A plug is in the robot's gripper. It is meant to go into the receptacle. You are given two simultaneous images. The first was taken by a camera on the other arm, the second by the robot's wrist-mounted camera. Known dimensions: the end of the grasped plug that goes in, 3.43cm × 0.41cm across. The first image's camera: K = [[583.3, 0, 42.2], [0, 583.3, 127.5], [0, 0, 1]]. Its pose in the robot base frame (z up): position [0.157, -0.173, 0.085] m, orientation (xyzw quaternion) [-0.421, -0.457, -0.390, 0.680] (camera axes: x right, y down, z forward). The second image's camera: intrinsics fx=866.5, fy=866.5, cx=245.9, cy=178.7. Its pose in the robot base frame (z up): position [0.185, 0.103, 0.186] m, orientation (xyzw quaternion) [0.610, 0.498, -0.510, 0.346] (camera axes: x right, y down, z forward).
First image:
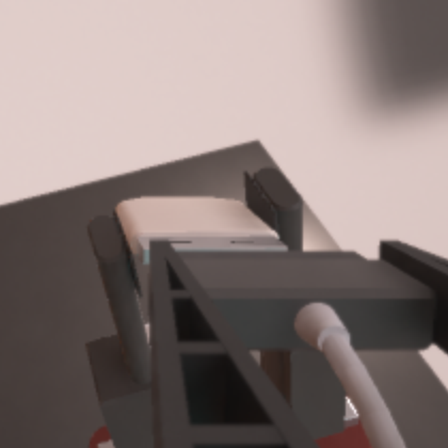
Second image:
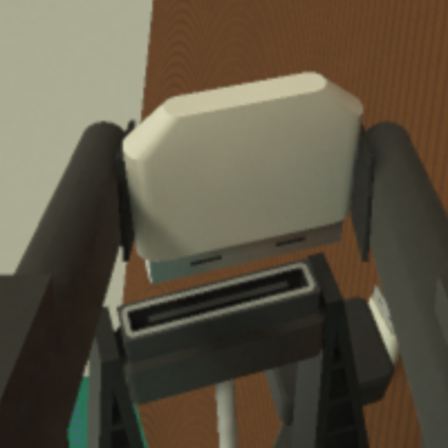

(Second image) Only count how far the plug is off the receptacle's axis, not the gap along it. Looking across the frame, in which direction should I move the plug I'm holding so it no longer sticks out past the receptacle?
To the left.
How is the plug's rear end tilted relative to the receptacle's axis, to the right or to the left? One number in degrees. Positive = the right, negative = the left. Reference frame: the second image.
1.3
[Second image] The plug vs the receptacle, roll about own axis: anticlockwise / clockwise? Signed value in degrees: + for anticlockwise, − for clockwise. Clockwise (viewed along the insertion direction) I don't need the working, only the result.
0.3
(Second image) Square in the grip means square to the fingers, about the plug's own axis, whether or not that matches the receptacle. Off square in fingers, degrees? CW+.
-16.7°
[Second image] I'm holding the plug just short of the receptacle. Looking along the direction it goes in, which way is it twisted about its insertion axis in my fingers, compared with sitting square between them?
Counterclockwise
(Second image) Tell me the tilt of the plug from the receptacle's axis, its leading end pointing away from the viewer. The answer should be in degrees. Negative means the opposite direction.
-5.0
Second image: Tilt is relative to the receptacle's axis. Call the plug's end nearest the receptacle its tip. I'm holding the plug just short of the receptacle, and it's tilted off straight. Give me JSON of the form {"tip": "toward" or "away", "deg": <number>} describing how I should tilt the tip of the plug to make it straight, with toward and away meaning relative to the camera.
{"tip": "away", "deg": 5.0}
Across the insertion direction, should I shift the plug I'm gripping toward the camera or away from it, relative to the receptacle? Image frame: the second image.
I should shift it away from the camera.
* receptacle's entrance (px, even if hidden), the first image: [261, 269]
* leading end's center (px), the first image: [215, 255]
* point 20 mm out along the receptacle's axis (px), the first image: [230, 239]
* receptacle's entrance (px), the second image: [219, 298]
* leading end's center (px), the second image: [245, 254]
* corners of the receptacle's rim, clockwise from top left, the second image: [126, 311], [301, 266], [309, 286], [131, 332]
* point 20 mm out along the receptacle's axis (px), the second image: [214, 236]
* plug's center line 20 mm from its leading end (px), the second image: [245, 172]
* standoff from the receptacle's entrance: 16.8 mm
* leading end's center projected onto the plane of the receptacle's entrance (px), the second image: [246, 305]
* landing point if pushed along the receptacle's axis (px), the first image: [238, 283]
